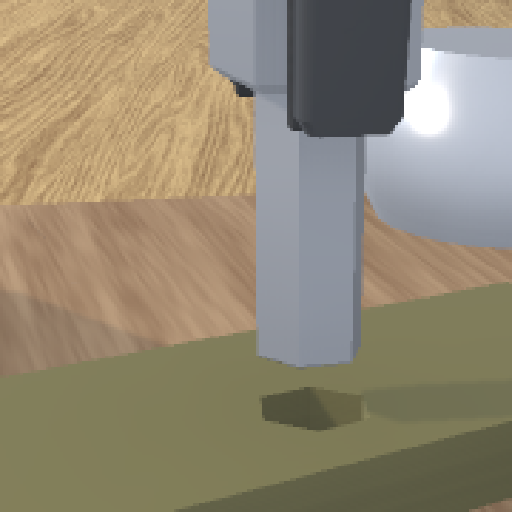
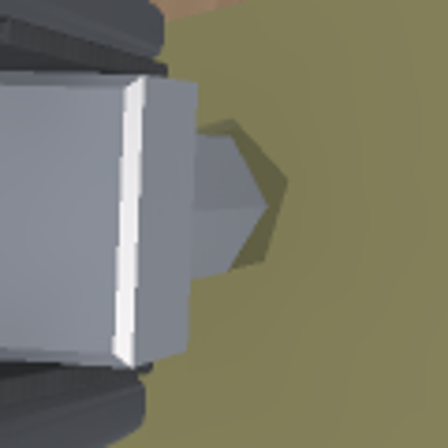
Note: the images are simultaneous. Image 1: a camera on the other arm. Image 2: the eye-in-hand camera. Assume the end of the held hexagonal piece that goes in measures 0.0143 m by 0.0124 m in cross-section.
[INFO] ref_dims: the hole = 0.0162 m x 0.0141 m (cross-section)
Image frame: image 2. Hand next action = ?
Roll the held hexagonal piece 15.4 degrees counterclockwise, as seen from its back end. Shift the held hexagonal piece 0.6 mm left. Then push it straight in.
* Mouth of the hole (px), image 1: (314, 407)
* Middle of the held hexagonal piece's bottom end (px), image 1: (309, 352)
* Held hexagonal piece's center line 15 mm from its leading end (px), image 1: (310, 239)
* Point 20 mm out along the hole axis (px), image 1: (315, 261)
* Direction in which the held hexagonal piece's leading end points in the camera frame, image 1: [-0.04, 0.91, 0.41]
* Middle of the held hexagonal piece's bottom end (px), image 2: (192, 203)
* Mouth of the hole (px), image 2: (208, 199)
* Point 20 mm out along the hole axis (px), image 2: (148, 196)
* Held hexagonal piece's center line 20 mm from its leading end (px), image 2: (125, 207)
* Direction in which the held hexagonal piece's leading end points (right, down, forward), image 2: [0.17, 0.06, 0.98]
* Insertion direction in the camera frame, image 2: [0.16, 0.09, 0.98]
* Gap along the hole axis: 7.8 mm
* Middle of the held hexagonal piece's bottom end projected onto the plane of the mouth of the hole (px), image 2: (213, 203)
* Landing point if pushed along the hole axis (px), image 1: (309, 407)
